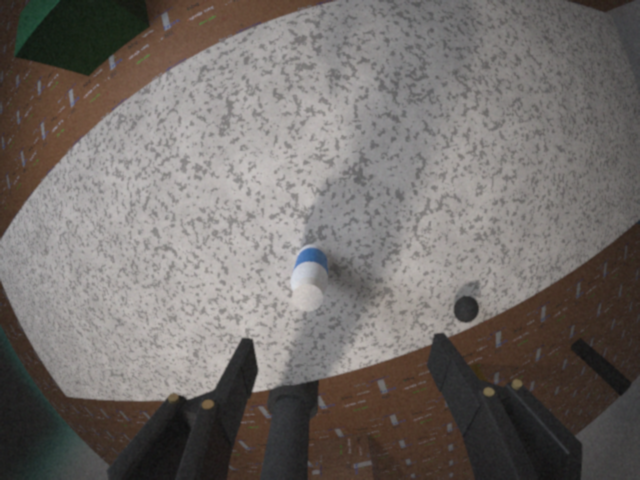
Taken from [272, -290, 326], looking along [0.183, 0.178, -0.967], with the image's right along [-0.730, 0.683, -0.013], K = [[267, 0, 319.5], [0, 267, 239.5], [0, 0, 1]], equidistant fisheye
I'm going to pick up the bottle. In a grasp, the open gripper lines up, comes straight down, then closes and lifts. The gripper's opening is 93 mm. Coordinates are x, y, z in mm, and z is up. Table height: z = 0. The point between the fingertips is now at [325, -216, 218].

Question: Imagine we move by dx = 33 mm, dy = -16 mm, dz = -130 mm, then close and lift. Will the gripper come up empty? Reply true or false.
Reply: false

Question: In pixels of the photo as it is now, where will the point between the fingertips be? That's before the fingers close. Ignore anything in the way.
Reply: [299, 278]

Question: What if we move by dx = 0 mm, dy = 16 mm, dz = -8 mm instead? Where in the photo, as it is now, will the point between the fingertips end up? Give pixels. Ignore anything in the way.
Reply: [362, 362]

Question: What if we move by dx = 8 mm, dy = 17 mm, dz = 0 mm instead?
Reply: [354, 380]
